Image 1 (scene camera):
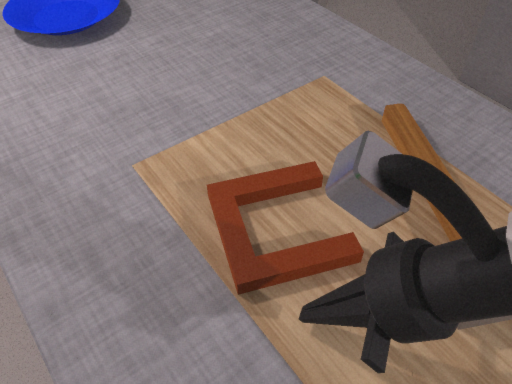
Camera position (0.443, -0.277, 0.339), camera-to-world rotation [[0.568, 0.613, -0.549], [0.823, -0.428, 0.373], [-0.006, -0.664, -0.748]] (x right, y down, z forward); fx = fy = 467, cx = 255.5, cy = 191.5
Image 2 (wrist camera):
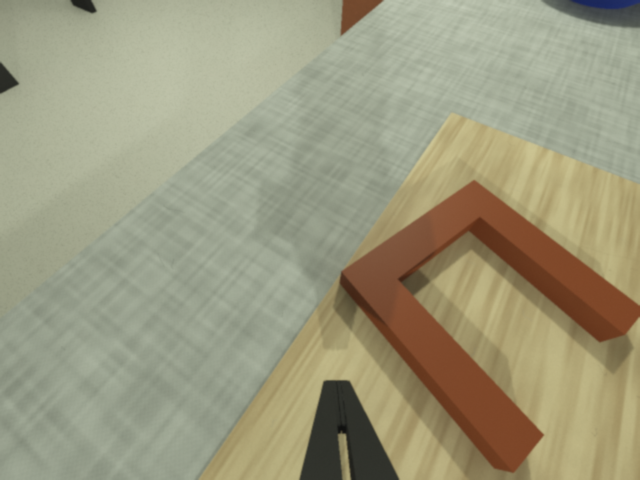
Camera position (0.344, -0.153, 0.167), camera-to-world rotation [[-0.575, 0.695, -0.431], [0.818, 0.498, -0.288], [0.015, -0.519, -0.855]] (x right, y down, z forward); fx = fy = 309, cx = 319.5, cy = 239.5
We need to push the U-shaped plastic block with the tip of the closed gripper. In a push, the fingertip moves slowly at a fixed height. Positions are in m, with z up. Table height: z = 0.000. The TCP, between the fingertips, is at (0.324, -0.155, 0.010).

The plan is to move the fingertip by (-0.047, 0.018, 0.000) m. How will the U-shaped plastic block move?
It slides along with almost no turn.

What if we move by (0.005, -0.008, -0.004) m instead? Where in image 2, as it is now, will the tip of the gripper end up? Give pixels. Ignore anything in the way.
(315, 382)
